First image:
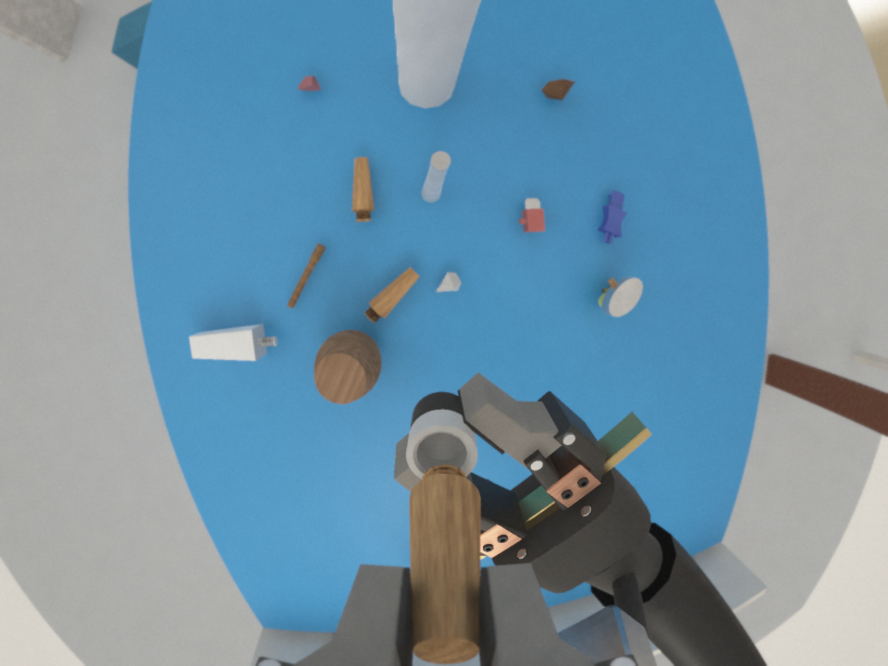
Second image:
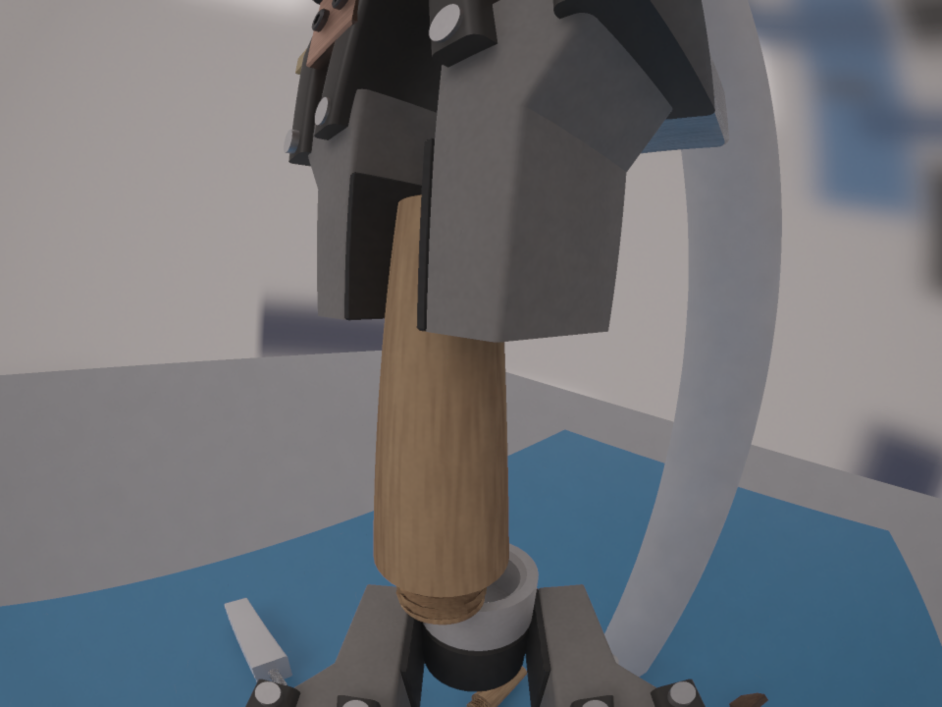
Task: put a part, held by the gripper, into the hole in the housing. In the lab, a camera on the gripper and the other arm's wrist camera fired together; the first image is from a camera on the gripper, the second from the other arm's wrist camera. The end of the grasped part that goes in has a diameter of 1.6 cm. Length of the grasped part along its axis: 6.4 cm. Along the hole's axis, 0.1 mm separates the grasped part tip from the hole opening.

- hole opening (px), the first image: (441, 456)
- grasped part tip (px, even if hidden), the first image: (444, 482)
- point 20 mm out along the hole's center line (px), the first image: (441, 494)
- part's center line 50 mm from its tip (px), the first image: (445, 602)
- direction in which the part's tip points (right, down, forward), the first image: [-0.01, -0.25, 0.97]
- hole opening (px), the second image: (478, 570)
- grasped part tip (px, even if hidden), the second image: (441, 596)
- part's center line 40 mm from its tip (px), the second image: (442, 378)
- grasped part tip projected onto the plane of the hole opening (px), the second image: (441, 596)
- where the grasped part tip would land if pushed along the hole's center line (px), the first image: (444, 481)

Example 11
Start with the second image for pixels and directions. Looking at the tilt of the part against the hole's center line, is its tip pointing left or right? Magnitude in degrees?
0°

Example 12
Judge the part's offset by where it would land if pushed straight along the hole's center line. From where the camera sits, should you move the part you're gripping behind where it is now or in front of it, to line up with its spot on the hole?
Behind

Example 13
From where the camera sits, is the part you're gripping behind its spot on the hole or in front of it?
In front

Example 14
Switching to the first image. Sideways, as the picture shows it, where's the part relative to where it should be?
Too far right

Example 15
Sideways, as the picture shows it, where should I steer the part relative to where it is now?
Further left
